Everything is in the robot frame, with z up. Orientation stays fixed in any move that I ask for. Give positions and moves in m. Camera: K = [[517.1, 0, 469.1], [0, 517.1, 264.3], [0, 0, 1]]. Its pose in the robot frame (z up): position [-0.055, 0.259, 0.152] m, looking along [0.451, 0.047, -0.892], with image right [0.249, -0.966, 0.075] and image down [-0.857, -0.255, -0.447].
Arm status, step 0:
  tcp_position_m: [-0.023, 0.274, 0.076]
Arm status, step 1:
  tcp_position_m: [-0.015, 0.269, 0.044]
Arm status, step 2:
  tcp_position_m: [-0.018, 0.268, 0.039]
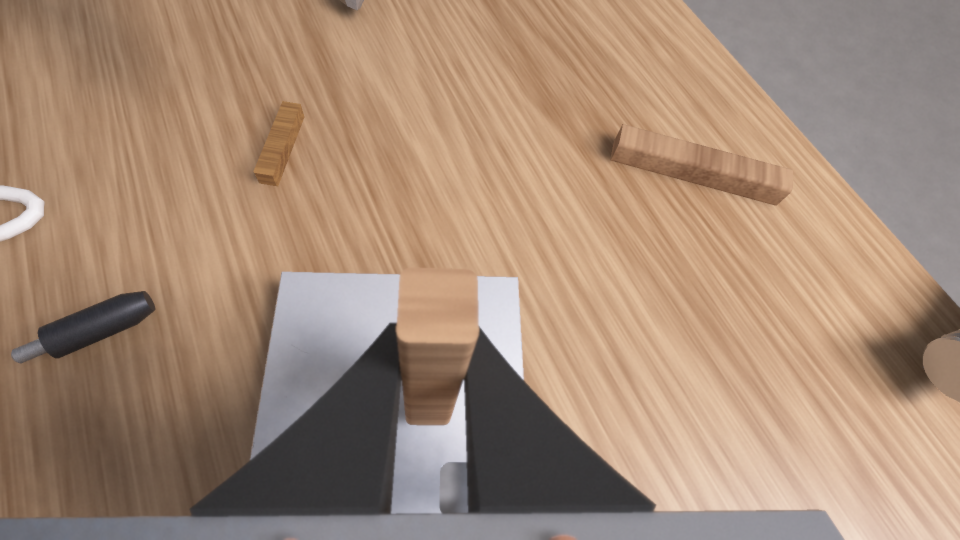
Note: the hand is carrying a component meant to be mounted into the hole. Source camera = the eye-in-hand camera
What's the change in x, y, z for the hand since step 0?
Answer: [0.005, -0.006, -0.037]
